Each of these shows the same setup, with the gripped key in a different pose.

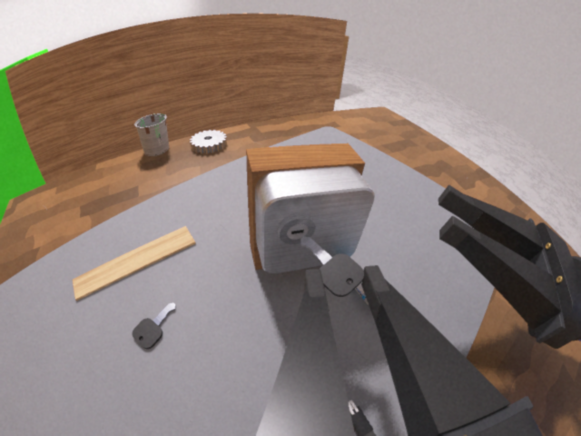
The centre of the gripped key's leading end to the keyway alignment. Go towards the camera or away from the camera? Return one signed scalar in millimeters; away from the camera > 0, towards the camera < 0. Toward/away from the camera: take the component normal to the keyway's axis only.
-4
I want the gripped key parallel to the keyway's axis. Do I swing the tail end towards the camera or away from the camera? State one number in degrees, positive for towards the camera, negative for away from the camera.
8
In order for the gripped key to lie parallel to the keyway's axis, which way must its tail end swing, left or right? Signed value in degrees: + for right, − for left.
-23
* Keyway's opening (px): (297, 231)

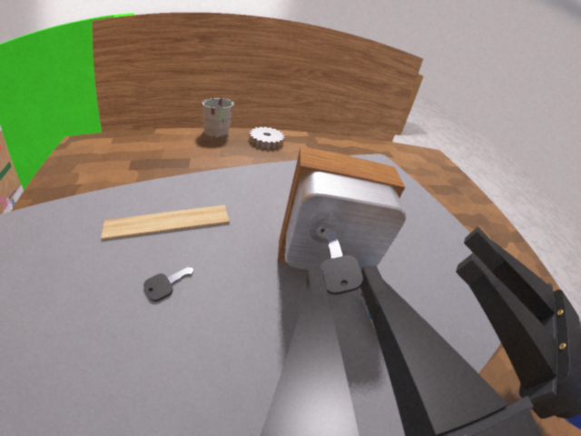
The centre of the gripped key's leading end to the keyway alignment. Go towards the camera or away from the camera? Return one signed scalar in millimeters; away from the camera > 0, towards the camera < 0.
2
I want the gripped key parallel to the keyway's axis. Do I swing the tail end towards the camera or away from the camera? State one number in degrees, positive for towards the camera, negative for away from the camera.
7
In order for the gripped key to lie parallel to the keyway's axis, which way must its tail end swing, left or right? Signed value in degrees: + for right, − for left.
-9
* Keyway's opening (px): (326, 231)

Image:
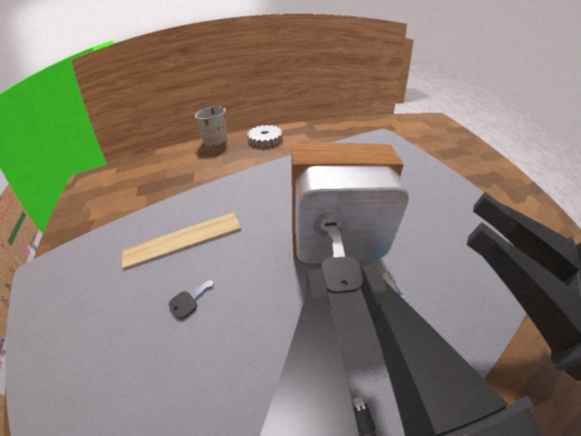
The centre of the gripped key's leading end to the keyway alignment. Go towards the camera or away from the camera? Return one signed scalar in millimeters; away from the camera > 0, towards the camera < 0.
-1
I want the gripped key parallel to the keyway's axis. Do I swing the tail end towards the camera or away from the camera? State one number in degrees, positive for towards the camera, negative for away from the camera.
3
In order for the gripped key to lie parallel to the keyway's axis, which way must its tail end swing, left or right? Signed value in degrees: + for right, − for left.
0
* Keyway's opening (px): (330, 224)

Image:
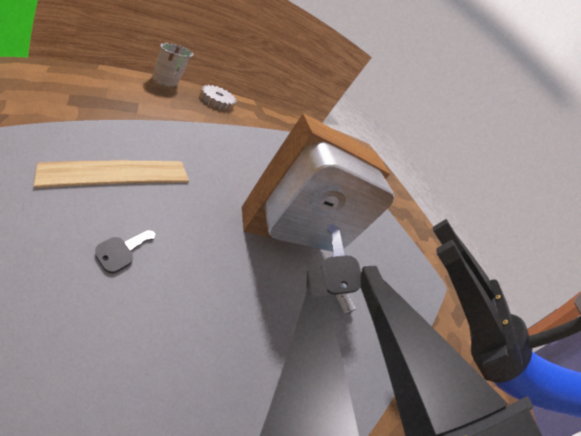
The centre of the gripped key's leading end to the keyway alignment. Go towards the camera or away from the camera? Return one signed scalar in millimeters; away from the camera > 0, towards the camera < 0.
-6
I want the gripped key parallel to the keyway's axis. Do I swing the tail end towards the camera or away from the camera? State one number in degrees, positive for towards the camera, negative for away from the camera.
3
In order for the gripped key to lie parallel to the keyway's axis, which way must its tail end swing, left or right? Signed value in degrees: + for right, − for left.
6
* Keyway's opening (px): (328, 203)

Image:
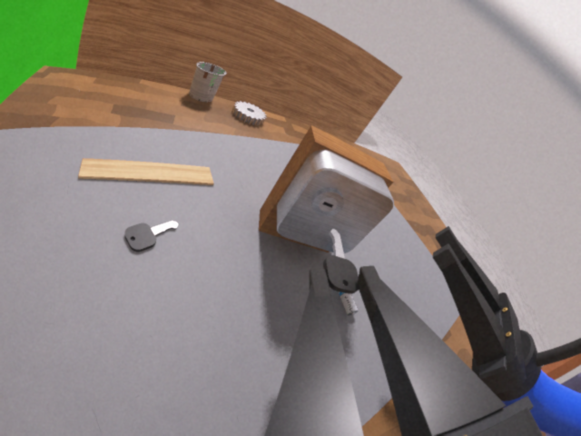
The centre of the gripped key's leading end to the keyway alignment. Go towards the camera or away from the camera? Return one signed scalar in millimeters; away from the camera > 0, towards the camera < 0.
0
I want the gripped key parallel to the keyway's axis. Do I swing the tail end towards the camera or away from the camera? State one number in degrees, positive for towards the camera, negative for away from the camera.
0
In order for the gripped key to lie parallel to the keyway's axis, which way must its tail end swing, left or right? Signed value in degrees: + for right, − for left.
0
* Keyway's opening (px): (328, 204)

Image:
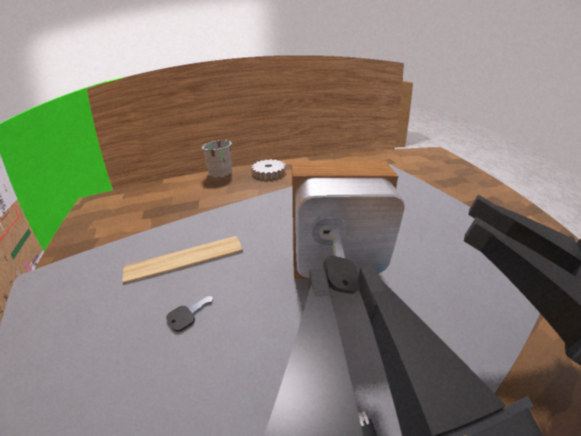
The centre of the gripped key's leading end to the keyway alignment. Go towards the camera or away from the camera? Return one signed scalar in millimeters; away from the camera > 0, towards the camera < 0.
3
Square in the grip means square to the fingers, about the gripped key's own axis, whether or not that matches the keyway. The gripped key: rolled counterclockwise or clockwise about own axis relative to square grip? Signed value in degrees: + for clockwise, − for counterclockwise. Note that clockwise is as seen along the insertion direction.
27
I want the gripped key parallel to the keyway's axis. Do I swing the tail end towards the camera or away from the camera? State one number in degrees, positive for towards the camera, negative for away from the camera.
10
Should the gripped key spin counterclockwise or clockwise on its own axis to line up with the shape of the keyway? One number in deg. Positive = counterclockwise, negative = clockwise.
27
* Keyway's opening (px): (329, 232)

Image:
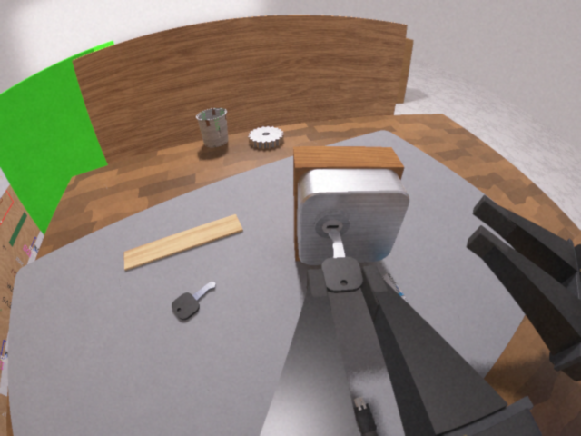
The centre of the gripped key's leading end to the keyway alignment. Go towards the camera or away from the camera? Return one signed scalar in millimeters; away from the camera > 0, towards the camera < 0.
0
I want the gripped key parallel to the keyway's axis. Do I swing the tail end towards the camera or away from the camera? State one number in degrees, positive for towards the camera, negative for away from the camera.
0
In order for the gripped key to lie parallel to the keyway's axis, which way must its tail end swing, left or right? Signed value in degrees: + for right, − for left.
0
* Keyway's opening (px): (332, 226)

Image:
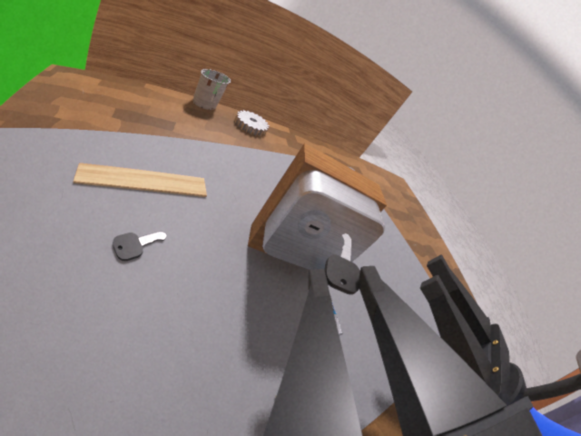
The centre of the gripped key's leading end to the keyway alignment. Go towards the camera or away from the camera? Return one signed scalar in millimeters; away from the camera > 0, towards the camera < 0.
1
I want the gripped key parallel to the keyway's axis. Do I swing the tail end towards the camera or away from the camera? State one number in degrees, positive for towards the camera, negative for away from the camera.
-7
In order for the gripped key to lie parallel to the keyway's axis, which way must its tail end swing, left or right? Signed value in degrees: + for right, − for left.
9
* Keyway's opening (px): (314, 227)
